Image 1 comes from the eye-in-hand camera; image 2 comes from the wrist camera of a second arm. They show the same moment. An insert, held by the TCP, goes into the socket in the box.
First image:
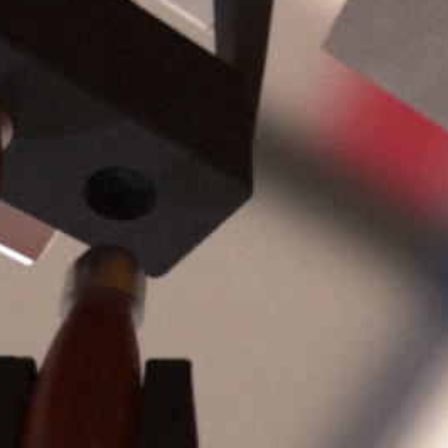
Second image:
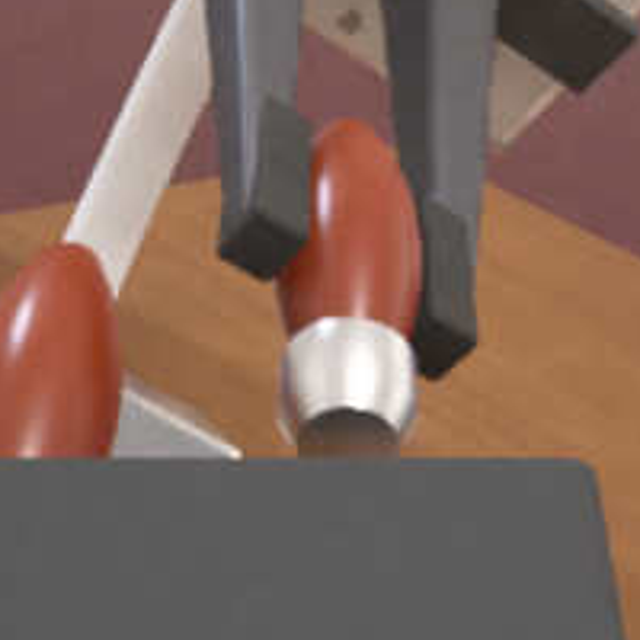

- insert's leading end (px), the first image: (109, 263)
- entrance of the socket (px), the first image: (120, 194)
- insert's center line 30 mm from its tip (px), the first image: (81, 436)
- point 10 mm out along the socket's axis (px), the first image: (113, 235)
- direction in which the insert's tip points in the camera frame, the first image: [0.00, -0.55, 0.83]
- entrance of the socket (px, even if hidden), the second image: (347, 585)
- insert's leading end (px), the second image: (347, 444)
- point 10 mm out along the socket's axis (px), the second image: (347, 495)
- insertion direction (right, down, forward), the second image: [0.00, 0.57, -0.82]
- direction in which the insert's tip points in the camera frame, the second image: [0.00, 0.57, -0.82]
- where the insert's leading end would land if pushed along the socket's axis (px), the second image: (347, 585)
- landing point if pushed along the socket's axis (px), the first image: (120, 194)
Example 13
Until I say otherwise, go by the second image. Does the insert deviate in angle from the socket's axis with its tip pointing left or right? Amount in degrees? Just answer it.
0°
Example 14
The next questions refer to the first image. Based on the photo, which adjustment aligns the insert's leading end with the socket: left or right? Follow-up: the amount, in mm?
right, 0.1 mm
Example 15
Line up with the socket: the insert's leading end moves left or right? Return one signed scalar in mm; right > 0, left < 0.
0.1
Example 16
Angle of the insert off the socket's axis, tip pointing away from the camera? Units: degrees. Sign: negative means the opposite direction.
0
